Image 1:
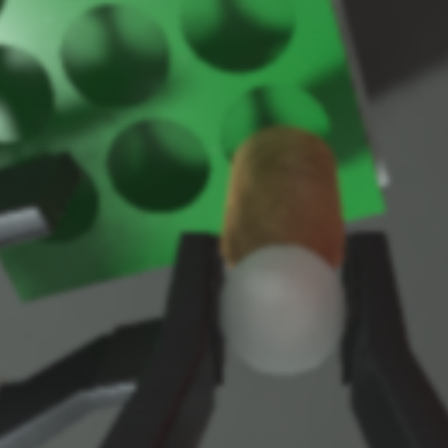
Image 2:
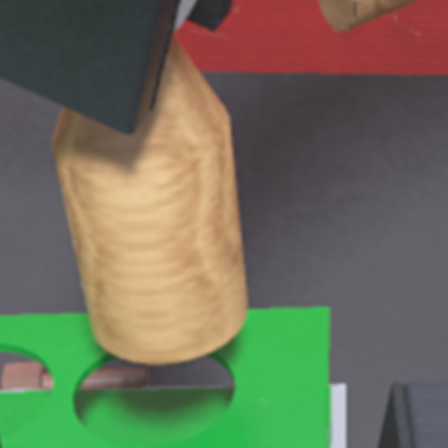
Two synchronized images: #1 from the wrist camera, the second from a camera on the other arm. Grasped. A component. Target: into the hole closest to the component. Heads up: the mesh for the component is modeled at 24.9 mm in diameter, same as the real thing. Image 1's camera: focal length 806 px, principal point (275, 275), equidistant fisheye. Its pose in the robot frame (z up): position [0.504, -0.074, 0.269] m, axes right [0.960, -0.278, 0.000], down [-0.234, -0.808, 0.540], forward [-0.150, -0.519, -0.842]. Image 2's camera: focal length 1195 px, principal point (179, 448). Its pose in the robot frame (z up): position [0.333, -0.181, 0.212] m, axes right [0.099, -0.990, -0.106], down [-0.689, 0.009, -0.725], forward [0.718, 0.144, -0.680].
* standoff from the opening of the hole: 14.7 mm
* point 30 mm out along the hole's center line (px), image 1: (274, 189)
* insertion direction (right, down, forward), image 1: [0.00, -0.54, 0.84]
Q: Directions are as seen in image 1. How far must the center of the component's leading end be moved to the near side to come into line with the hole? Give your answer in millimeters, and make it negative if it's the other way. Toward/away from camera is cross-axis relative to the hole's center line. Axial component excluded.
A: 3.7
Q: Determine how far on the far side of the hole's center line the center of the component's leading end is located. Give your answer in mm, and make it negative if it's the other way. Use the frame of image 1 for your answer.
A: 3.7
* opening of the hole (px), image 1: (274, 135)
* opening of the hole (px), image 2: (153, 390)
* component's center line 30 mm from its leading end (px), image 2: (142, 145)
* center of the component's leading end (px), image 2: (169, 315)
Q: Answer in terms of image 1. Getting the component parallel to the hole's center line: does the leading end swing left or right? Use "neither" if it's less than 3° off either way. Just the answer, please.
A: neither
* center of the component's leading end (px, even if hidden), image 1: (284, 174)
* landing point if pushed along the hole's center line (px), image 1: (283, 149)
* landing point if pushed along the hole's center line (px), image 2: (179, 385)
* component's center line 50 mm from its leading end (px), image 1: (283, 291)
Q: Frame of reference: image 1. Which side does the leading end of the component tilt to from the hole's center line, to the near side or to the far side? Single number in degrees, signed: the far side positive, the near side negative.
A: 1
